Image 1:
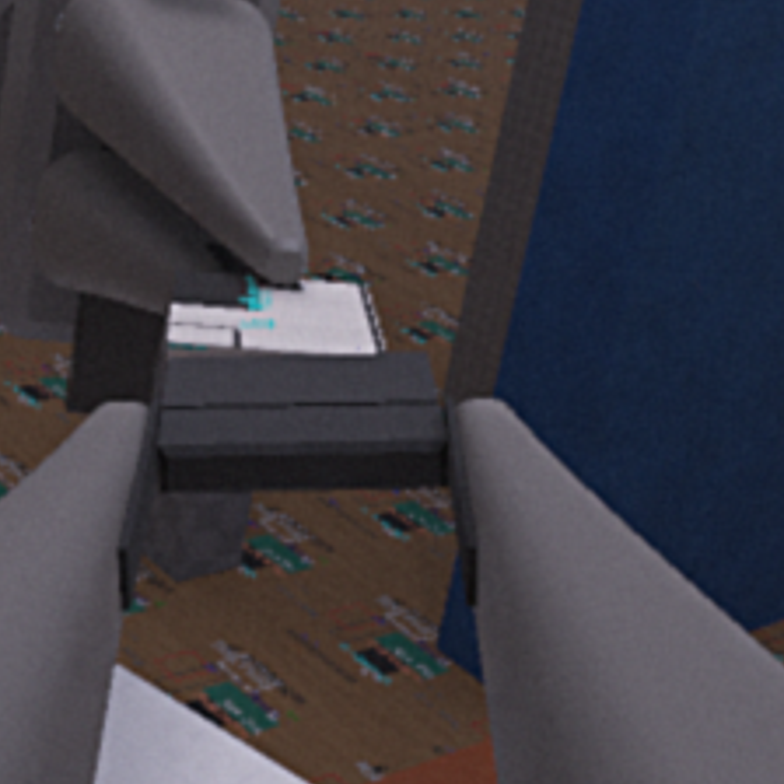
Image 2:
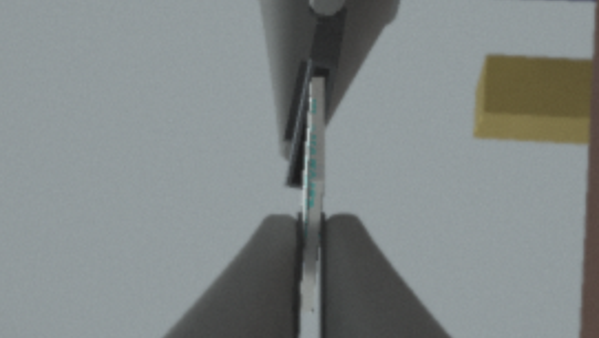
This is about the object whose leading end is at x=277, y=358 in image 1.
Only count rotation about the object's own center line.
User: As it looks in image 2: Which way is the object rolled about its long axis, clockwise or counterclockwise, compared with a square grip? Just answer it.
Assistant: clockwise

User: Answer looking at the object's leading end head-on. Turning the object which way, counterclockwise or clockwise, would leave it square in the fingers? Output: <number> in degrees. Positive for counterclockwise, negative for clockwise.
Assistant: -4.7

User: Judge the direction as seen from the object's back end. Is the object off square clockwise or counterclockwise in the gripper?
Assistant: clockwise
